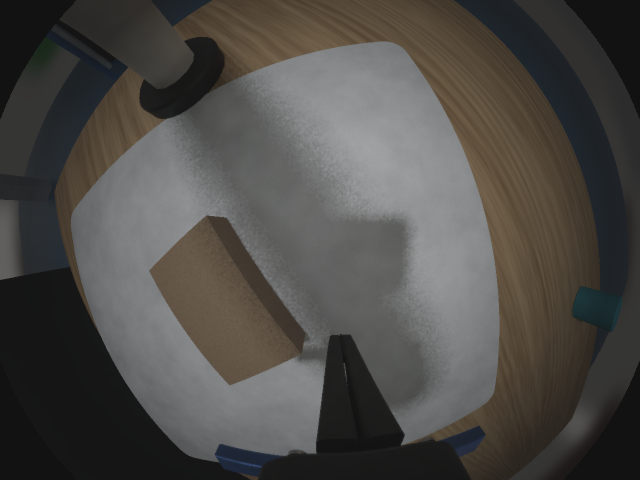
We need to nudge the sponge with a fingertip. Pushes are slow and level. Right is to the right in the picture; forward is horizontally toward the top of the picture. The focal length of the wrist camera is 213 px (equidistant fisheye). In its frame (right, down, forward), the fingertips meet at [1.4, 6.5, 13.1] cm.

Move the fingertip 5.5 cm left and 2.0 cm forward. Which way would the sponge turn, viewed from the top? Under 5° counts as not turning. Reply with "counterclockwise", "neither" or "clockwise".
clockwise

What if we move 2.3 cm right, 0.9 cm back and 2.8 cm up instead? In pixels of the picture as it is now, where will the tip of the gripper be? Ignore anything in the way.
[382, 371]
